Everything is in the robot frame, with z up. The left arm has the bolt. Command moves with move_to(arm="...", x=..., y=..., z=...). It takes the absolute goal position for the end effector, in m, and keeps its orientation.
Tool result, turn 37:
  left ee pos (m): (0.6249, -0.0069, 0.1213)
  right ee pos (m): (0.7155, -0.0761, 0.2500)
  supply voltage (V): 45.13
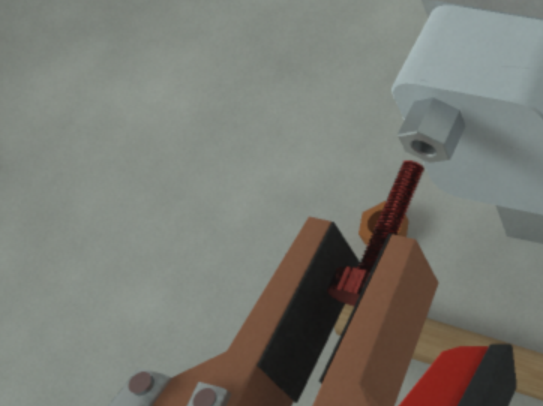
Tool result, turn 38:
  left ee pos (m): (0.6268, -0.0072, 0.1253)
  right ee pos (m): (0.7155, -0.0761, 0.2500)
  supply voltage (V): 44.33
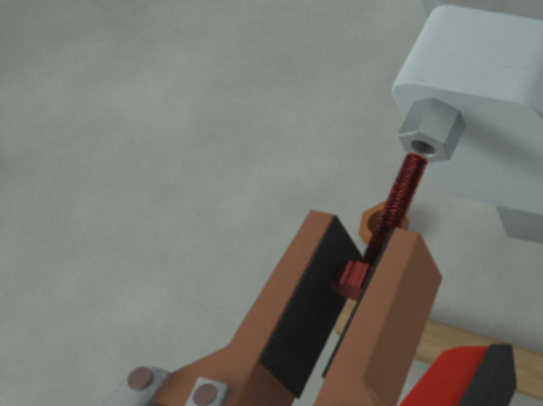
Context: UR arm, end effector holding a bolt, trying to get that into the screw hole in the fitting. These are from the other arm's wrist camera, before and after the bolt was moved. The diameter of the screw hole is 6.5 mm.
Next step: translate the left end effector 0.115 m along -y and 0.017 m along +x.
move_to(arm="left", x=0.6438, y=-0.1222, z=0.1253)
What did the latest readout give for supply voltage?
44.33 V
